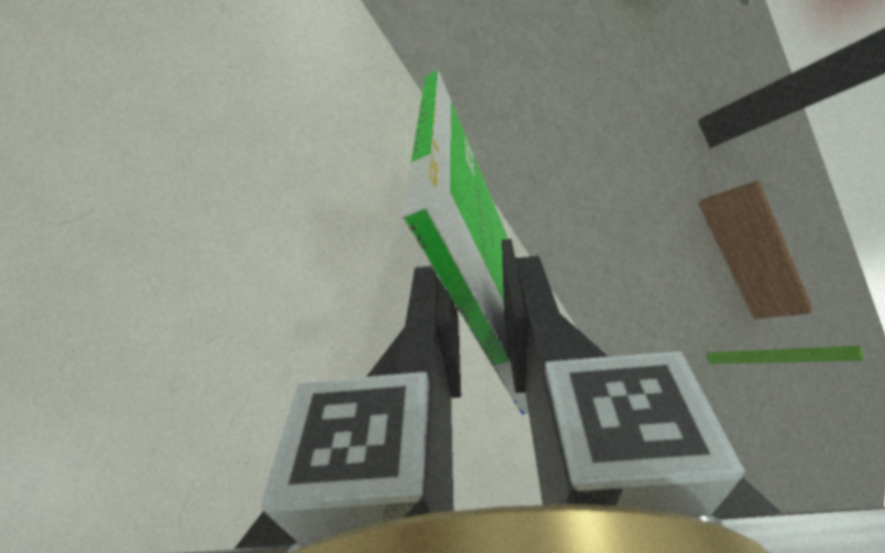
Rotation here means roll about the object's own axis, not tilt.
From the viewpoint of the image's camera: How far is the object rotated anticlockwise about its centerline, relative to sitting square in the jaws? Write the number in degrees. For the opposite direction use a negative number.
18.1
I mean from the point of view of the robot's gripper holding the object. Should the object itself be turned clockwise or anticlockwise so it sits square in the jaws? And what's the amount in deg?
Clockwise, 18.1 degrees
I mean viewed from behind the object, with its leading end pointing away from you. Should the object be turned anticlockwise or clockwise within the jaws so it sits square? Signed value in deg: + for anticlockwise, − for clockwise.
-18.1
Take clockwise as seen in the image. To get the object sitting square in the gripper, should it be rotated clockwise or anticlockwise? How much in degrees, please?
Clockwise, 18.1 degrees
